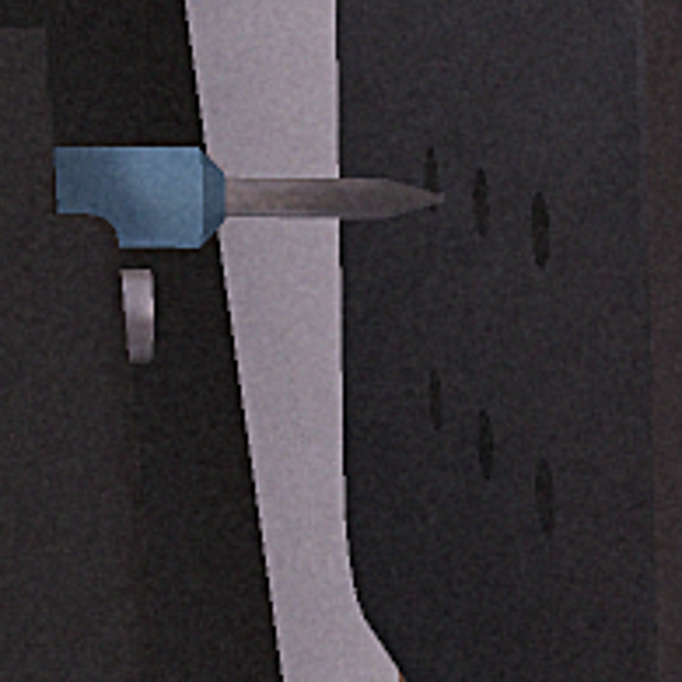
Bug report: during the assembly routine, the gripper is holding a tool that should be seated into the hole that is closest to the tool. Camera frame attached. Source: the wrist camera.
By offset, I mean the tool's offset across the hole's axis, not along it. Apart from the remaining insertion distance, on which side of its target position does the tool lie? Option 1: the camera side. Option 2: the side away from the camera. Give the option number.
1
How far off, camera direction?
2.2 mm too close to the camera.
